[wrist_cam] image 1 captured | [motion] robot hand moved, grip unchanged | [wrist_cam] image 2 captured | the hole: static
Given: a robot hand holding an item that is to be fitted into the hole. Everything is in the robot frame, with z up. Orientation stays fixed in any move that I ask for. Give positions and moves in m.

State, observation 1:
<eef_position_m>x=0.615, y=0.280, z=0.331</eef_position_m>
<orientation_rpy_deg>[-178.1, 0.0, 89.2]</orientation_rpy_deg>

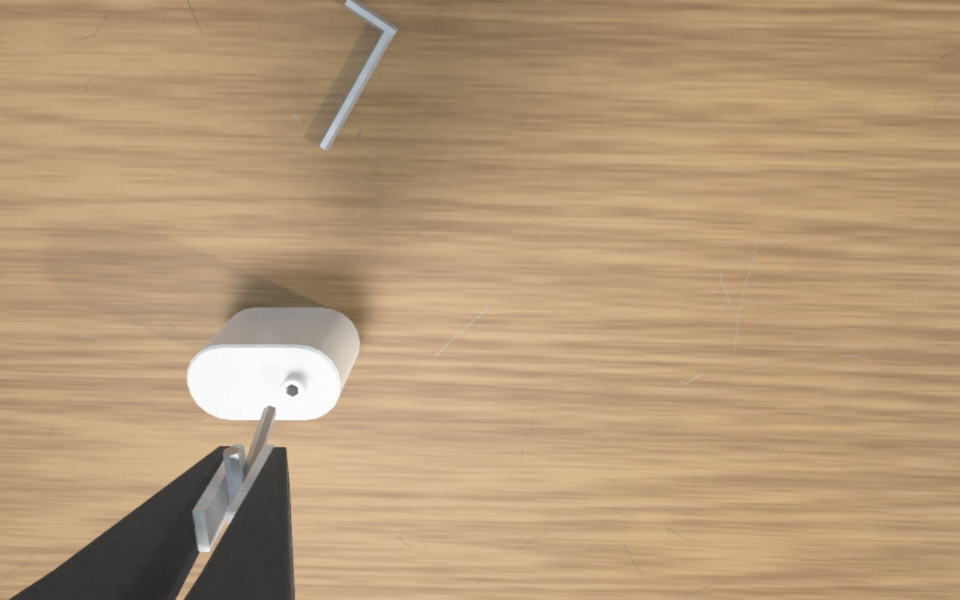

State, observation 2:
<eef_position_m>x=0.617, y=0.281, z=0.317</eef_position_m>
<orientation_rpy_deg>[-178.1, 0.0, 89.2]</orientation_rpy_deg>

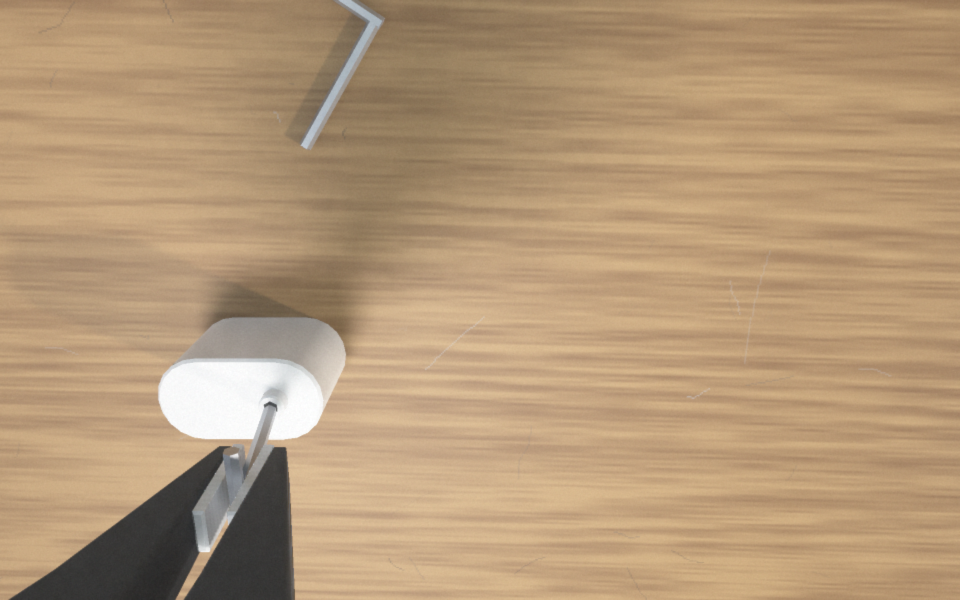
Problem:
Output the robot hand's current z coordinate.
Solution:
0.317 m

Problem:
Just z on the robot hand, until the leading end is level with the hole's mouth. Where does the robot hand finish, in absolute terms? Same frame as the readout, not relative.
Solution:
x=0.617, y=0.281, z=0.317

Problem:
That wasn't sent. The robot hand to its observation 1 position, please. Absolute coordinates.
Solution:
x=0.615, y=0.280, z=0.331
